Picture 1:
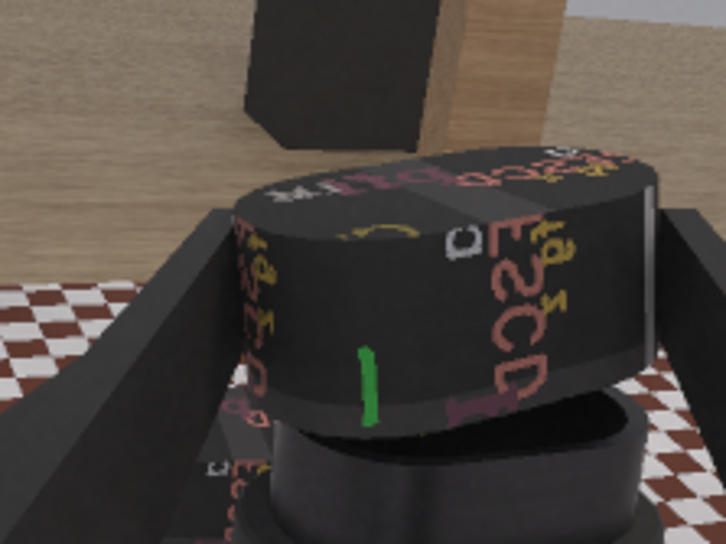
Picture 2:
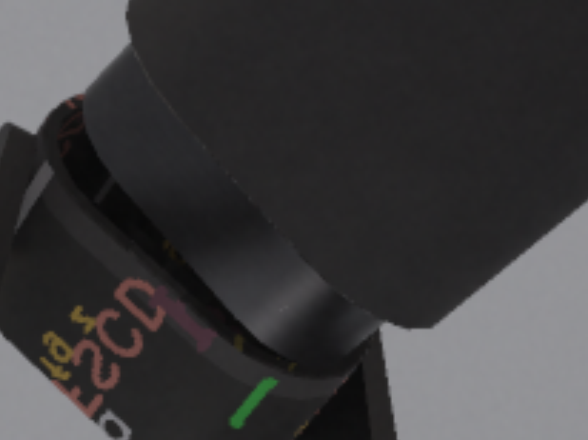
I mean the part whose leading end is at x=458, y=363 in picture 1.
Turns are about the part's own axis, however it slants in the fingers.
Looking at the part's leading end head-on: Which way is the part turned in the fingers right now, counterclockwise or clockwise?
Clockwise
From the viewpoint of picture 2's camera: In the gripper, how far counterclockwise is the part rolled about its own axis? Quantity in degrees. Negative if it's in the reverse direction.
-29
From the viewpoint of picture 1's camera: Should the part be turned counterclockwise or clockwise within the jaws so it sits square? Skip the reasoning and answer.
Clockwise
